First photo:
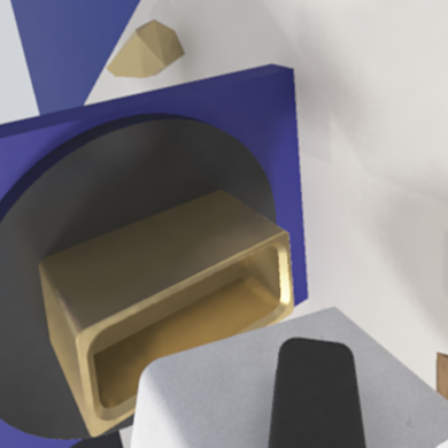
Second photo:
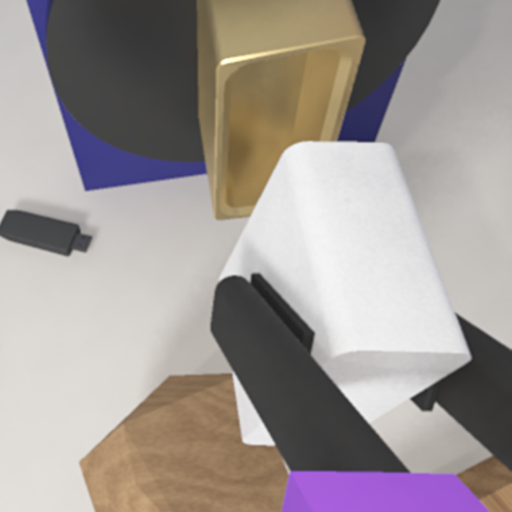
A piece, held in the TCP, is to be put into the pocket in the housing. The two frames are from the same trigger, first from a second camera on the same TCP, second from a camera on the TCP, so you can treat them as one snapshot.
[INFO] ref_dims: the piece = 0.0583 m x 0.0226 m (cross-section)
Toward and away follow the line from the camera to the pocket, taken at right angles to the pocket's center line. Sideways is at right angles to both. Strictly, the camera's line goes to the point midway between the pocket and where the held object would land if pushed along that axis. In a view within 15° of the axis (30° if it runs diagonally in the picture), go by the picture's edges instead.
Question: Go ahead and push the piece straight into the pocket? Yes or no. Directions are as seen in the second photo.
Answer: No. Tilt the piece's rear end 3° farther from the camera, pivoting on its leading end. Roll it 14° counterclockwise, as seen from its rear end. Then guide it straight in.
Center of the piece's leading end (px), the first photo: [249, 372]
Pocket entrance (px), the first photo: [202, 322]
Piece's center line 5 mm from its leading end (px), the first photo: [259, 385]
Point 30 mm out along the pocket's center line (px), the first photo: [260, 386]
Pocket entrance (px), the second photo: [275, 147]
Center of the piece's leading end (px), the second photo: [292, 226]
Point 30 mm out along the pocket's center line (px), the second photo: [296, 243]
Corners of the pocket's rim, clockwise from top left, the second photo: [233, 72], [345, 51], [306, 204], [226, 214]
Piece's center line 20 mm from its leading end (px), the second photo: [308, 296]
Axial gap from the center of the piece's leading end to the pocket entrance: 24.7 mm
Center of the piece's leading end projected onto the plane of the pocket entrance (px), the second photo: [274, 148]
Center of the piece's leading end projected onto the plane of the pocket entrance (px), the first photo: [203, 321]
